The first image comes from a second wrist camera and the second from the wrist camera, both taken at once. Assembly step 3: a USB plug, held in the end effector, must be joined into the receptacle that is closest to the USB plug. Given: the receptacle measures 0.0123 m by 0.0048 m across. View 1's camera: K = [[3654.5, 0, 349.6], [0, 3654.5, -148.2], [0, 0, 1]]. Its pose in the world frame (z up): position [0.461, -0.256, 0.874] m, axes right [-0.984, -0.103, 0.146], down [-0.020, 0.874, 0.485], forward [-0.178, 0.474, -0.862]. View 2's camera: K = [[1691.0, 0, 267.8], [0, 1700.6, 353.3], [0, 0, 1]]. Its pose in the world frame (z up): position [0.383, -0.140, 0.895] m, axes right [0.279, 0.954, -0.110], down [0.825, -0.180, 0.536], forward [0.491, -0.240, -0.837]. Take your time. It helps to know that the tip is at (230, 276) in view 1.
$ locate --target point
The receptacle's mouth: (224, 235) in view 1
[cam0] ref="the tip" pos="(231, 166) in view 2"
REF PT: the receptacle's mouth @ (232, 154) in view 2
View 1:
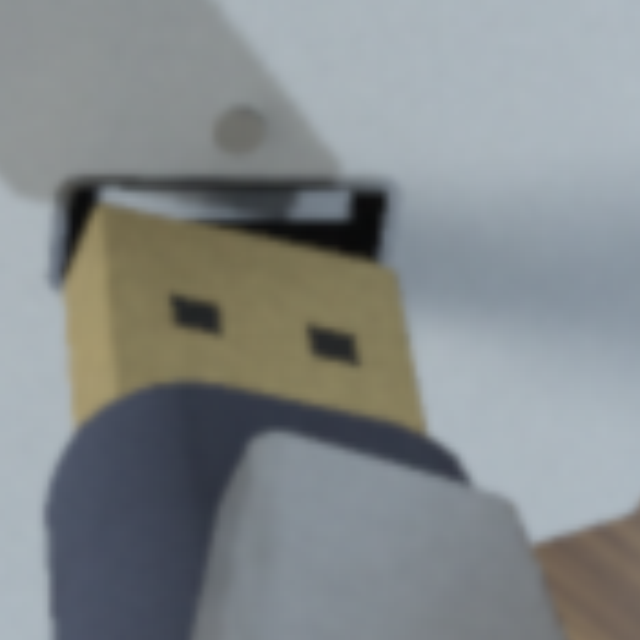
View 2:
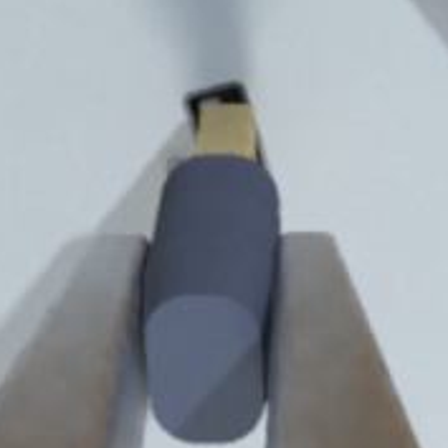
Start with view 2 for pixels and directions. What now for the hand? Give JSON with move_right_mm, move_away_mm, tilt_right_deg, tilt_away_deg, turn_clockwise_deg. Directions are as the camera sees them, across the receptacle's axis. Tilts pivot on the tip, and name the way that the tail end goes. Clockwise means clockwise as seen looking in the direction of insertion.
{"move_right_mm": 0.0, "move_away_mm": -0.1, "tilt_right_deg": 0, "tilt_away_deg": -2, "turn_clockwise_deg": -15}
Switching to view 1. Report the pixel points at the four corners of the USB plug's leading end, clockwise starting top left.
(99, 196), (399, 265), (356, 353), (60, 287)
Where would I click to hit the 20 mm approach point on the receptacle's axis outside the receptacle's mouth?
(290, 610)
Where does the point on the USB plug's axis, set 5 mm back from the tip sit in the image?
(242, 363)
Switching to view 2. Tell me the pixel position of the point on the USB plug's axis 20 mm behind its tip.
(216, 283)
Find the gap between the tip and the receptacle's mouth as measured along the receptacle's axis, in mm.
2
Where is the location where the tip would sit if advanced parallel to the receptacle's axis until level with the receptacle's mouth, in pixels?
(232, 154)
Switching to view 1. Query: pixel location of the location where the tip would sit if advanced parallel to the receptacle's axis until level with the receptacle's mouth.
(223, 235)
